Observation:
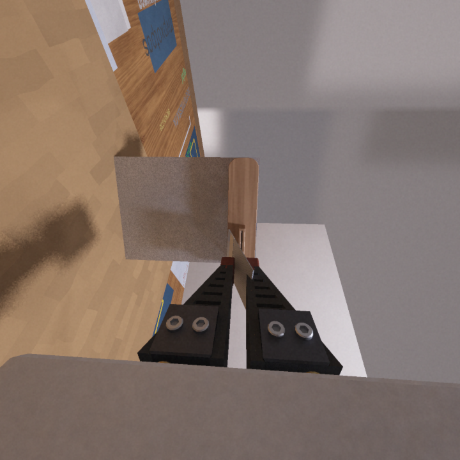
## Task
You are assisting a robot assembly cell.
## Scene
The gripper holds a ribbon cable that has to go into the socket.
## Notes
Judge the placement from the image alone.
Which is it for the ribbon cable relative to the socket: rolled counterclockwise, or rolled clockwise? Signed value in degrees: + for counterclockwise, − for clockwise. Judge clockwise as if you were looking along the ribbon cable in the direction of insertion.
0
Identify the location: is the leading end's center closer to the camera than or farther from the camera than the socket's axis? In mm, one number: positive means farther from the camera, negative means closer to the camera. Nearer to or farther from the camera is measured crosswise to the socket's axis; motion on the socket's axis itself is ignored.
-10.0
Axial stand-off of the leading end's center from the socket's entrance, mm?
Unclear from this far: probably 21 to 37 mm. A closer look would help.
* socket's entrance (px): (241, 248)
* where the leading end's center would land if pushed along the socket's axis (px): (230, 235)
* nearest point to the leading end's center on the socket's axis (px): (241, 264)
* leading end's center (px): (227, 248)
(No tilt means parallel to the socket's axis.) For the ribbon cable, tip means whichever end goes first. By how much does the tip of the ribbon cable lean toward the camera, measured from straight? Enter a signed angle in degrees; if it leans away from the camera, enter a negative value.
18°
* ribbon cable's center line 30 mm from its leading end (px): (244, 282)
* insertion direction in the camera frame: [0.06, -0.23, 0.97]
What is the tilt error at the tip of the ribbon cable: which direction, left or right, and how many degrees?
Left, 23°
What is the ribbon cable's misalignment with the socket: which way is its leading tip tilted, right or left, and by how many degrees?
Left, 23 degrees
